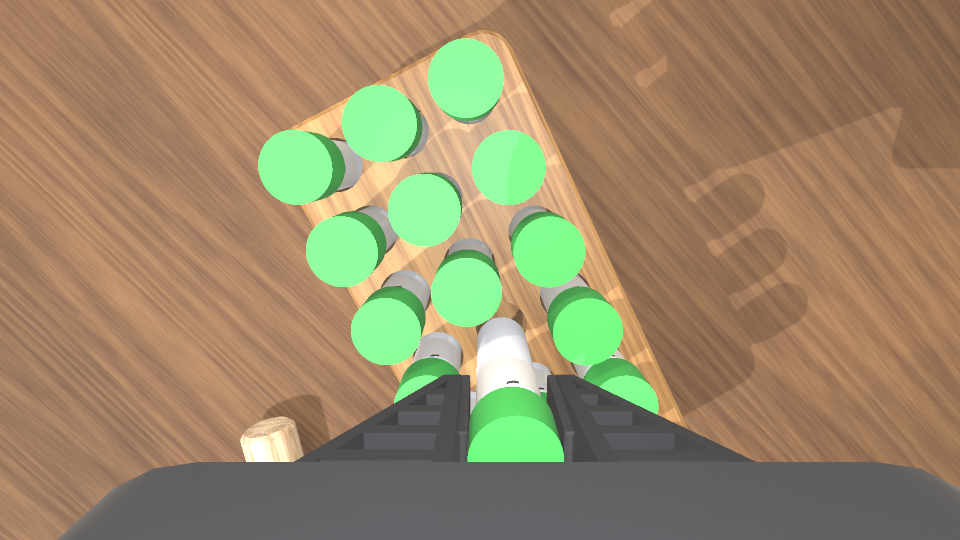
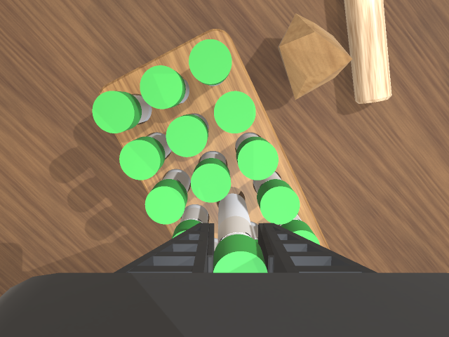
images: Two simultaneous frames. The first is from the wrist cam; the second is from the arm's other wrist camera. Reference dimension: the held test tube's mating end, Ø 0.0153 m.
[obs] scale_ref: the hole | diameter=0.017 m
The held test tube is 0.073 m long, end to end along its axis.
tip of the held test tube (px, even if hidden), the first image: (501, 339)
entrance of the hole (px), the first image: (501, 326)
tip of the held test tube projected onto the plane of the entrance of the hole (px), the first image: (500, 328)
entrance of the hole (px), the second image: (230, 200)
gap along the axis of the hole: 1.3 cm
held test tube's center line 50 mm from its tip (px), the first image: (509, 408)
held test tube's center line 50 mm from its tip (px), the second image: (236, 246)
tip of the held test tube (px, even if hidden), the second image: (232, 206)
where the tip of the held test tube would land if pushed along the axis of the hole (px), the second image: (231, 199)
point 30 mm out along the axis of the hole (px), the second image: (232, 219)
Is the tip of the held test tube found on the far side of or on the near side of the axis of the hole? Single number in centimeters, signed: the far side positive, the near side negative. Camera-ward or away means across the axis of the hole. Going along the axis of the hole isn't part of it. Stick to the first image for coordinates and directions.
0.1
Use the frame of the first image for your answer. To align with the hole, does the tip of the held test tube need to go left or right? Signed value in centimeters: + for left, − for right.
0.0
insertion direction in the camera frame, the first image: [0.00, -0.19, 0.98]
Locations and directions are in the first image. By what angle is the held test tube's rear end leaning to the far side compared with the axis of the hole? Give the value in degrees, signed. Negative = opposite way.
0
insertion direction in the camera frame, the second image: [0.00, -0.19, 0.98]
